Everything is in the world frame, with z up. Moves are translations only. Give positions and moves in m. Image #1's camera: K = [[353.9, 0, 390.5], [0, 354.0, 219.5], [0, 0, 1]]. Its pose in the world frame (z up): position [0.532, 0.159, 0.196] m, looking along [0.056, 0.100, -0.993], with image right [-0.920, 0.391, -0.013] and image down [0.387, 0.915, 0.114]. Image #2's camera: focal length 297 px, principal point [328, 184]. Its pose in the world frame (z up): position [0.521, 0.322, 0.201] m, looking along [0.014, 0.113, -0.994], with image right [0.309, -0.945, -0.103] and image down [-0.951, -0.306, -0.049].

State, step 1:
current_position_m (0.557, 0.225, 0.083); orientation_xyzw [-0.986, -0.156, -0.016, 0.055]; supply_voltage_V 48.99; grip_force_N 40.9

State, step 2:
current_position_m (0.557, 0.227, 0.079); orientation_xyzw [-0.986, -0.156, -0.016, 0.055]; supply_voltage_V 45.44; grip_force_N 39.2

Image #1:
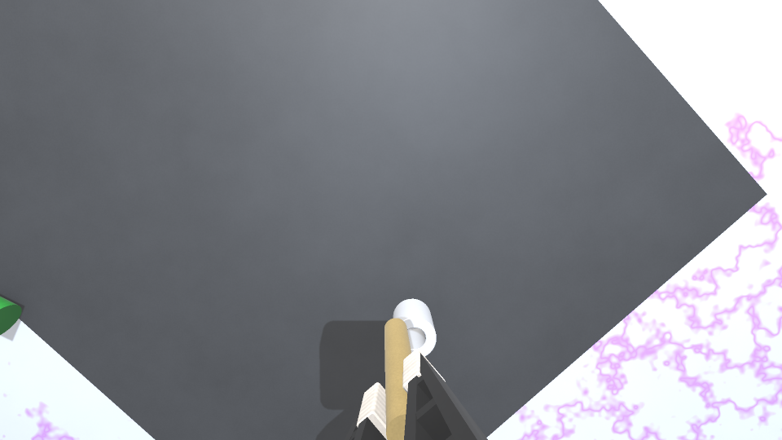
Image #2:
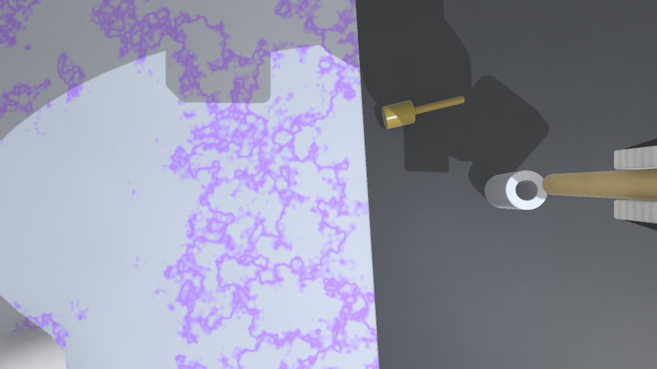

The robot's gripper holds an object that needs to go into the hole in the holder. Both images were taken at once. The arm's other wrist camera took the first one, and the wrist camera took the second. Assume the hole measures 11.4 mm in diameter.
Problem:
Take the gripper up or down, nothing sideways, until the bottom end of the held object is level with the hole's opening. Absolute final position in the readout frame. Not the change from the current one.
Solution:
(0.557, 0.227, 0.075)
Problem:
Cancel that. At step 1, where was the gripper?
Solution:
(0.557, 0.225, 0.083)
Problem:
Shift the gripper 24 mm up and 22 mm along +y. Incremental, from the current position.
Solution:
(0.000, 0.022, 0.024)
